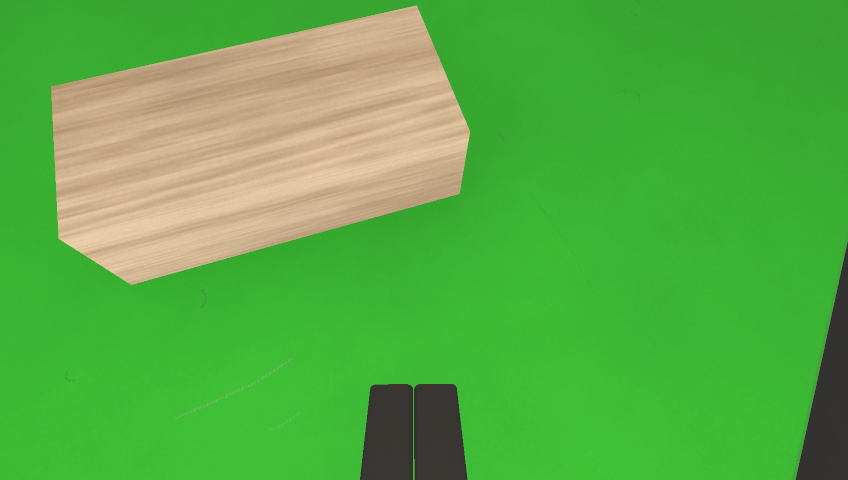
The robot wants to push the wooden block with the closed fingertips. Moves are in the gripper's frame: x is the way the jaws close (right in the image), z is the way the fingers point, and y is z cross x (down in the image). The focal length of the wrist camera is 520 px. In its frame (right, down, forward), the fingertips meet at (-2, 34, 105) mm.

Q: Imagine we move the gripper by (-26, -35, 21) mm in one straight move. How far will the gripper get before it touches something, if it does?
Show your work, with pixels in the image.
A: Path of the gripper's tip: (413, 406) to (287, 206)
Height above the table: 24 mm to 36 mm
Nothing is in the way.
Answer: All the way
